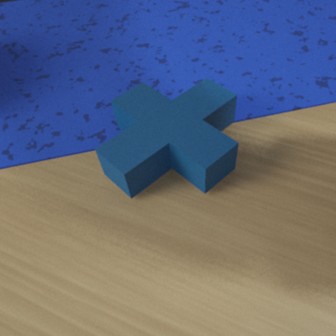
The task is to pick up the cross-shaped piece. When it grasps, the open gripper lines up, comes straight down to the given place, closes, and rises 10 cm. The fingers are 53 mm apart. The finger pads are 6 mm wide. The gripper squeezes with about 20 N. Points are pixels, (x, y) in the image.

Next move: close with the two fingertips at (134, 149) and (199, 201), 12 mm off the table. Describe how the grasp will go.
A finger hits the cross-shaped piece on the way in.
